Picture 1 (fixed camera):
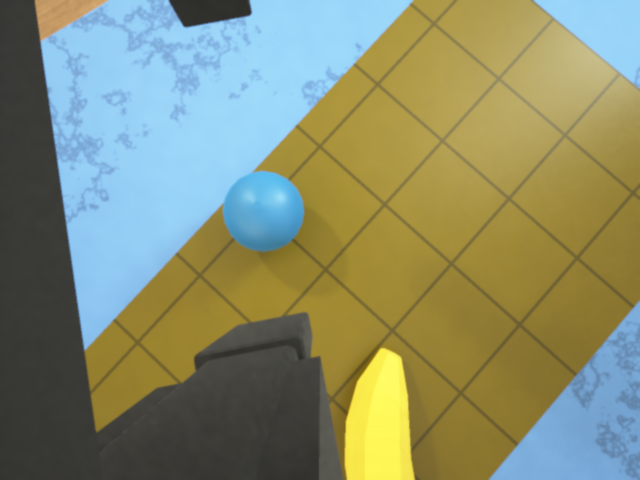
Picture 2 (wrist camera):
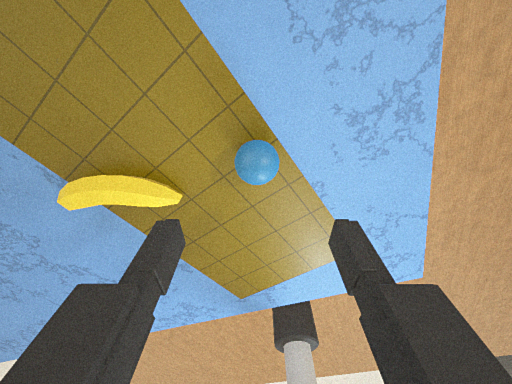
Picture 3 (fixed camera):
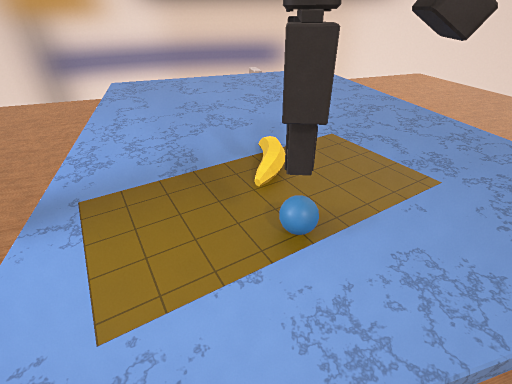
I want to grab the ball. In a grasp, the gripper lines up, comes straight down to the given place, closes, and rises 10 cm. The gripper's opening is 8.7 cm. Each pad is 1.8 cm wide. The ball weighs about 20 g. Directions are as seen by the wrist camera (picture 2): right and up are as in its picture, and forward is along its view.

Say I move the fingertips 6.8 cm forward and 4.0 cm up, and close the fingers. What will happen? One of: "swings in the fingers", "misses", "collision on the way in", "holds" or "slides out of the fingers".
holds
